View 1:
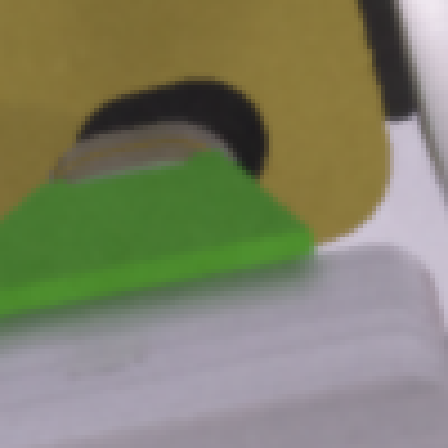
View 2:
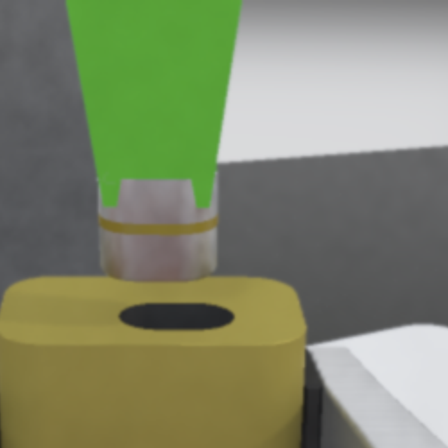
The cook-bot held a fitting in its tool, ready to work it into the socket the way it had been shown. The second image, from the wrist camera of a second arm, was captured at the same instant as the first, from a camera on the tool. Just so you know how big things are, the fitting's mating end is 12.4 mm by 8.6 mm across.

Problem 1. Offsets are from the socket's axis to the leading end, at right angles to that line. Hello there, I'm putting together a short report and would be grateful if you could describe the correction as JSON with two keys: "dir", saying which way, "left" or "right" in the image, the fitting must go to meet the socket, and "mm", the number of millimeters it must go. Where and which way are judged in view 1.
{"dir": "right", "mm": 1.8}
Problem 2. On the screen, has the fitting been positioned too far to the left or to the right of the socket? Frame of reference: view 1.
It has been positioned too far to the left.
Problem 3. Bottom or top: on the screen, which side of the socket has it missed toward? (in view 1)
bottom
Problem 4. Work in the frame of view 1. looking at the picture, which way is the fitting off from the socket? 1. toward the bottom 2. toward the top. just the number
1
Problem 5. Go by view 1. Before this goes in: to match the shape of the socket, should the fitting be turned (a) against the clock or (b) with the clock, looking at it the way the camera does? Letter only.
a
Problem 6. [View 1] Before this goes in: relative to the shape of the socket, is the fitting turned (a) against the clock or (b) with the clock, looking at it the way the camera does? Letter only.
b
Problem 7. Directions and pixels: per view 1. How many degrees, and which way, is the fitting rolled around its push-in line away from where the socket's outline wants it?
2.6° clockwise.
